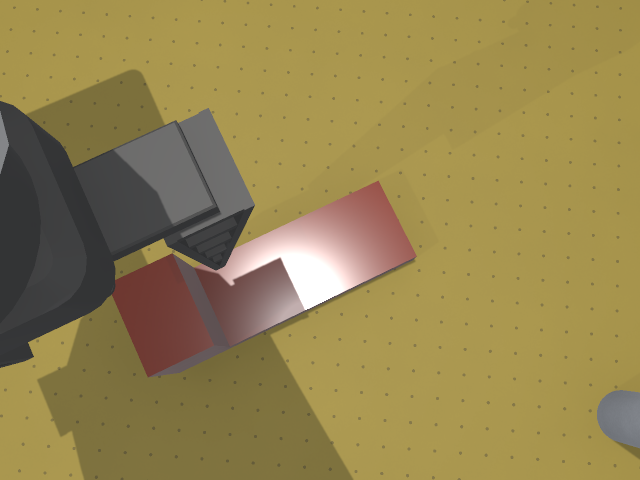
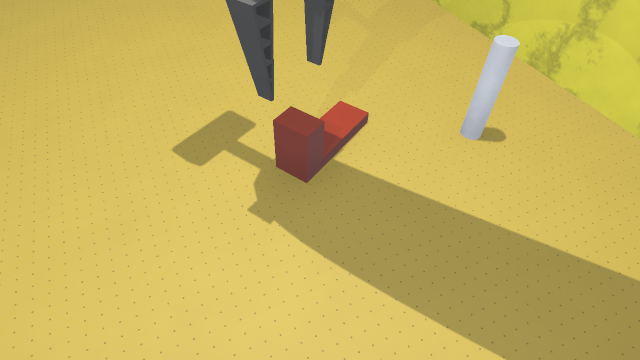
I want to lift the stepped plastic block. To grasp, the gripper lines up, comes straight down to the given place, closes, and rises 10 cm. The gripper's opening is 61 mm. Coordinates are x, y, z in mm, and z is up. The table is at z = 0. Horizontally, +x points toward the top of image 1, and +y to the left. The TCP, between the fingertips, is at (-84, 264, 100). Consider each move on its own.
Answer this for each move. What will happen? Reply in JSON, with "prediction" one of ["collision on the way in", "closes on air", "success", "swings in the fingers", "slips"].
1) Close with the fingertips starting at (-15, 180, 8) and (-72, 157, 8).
{"prediction": "success"}
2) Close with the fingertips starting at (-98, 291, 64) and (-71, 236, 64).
{"prediction": "closes on air"}
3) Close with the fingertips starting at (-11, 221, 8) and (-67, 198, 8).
{"prediction": "collision on the way in"}
